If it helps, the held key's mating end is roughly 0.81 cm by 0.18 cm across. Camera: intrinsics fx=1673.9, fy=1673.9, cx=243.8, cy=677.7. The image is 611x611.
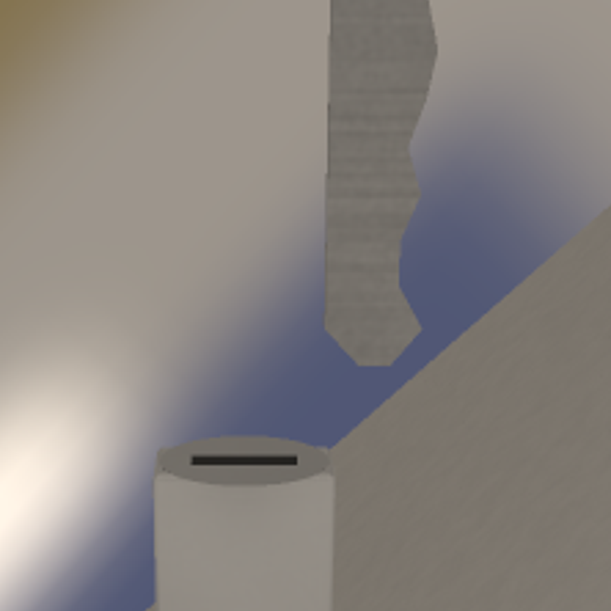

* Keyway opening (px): [244, 460]
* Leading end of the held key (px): [373, 363]
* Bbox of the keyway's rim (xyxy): [190, 455, 297, 465]
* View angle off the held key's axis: 76°
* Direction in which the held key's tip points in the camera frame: [0.00, 0.91, 0.41]
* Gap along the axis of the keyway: 8.0 mm
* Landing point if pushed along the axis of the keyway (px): [370, 458]
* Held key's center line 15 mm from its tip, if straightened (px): [379, 172]
